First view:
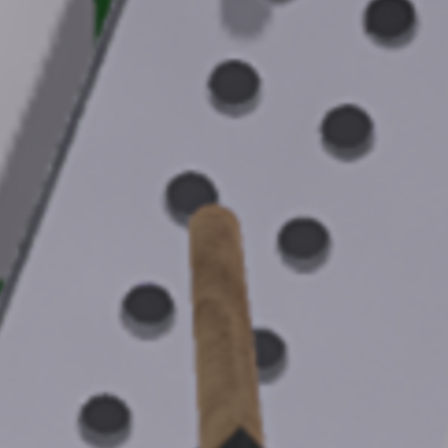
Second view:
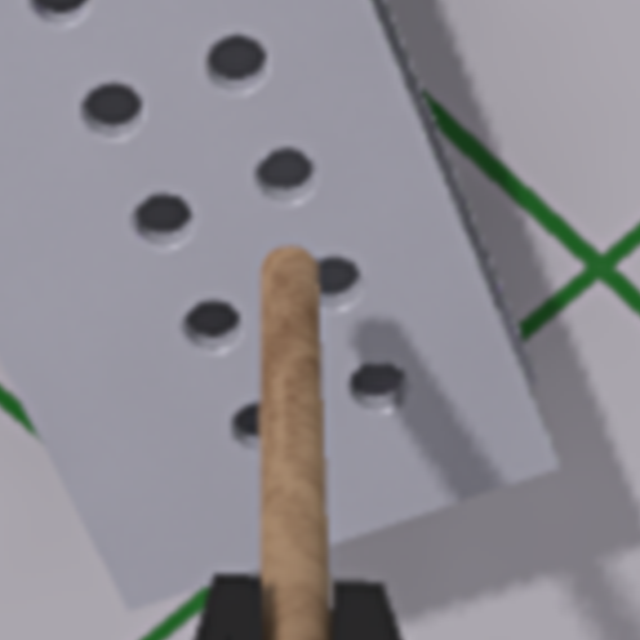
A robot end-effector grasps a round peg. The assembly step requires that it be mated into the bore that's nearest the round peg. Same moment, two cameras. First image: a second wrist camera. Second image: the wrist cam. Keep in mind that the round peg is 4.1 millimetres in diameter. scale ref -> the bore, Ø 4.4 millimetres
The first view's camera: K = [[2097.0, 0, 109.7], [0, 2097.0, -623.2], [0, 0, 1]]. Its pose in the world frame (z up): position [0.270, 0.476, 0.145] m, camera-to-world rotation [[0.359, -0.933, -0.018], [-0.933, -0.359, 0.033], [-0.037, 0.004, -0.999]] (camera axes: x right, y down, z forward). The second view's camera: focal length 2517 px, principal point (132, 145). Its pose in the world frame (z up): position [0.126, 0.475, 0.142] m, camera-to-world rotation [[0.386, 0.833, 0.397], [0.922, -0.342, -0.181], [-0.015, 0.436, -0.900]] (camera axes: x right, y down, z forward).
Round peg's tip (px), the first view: (214, 230)
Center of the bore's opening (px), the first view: (191, 199)
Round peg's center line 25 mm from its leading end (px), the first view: (228, 398)
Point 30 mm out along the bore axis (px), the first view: (192, 375)
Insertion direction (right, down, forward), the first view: [0.04, 0.00, 1.00]
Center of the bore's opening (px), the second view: (286, 177)
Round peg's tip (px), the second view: (289, 270)
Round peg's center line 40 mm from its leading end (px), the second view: (295, 607)
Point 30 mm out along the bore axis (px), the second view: (305, 388)
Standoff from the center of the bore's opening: 10 mm
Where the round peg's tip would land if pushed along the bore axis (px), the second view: (283, 205)
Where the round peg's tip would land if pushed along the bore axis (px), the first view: (212, 179)
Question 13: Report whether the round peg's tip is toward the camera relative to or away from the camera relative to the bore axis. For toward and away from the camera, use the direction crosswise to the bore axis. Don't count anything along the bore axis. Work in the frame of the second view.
Away
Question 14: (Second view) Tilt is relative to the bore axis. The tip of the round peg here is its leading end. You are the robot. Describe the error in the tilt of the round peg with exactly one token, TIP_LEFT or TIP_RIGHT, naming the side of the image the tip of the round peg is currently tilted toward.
TIP_RIGHT
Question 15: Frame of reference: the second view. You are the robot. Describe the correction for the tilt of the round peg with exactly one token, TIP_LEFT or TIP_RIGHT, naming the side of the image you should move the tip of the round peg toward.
TIP_LEFT
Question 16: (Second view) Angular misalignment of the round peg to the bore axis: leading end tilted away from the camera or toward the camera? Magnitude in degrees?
0°
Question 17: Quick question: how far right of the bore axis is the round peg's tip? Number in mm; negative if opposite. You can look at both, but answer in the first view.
2
